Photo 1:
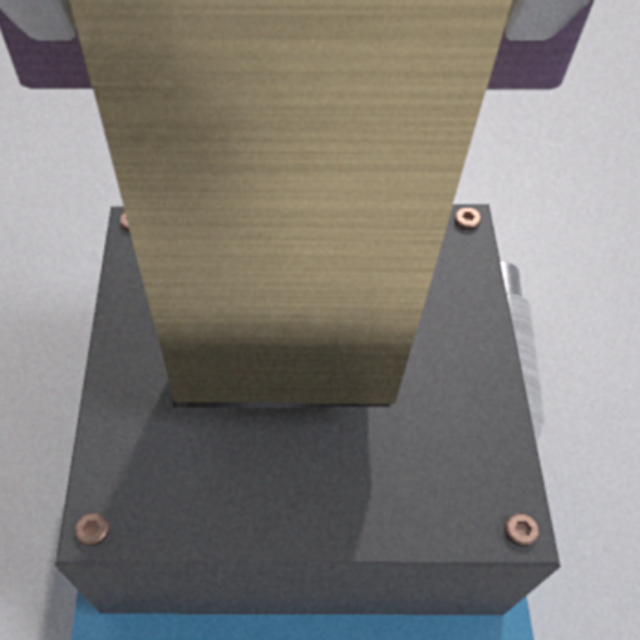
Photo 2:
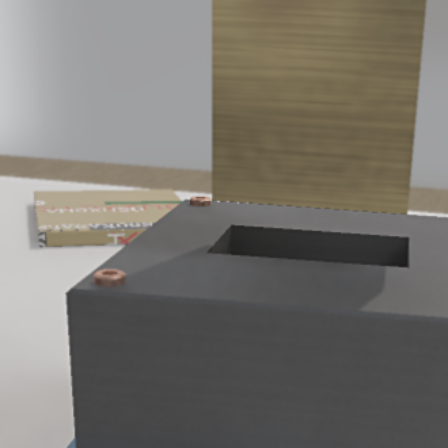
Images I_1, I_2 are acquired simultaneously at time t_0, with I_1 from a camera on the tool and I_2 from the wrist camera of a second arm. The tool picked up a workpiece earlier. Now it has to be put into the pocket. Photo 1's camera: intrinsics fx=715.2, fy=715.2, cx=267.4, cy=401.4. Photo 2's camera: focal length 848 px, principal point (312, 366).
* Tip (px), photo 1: (285, 347)
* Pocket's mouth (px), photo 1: (281, 348)
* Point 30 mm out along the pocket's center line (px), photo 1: (281, 235)
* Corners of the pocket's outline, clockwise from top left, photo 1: (181, 295), (381, 295), (391, 407), (172, 407)
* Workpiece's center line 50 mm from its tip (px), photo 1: (288, 78)
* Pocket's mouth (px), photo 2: (313, 244)
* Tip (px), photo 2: (315, 196)
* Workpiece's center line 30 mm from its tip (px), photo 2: (323, 23)
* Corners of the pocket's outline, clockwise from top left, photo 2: (231, 224), (409, 237), (409, 267), (206, 253)
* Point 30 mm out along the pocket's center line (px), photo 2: (321, 86)
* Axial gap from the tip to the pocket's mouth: 10.9 mm
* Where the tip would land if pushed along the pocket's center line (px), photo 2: (312, 253)
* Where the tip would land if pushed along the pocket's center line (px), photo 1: (284, 381)

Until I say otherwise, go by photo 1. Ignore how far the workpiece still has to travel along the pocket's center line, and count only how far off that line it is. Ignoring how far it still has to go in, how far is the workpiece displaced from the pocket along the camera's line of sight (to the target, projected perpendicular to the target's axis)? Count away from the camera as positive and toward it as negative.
-6.9 mm

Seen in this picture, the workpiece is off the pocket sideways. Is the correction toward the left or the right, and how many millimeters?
Toward the left, 0.7 mm

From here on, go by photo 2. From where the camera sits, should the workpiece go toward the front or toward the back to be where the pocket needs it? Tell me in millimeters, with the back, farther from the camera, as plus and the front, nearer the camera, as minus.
+7.0 mm

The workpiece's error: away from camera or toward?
Toward the camera.
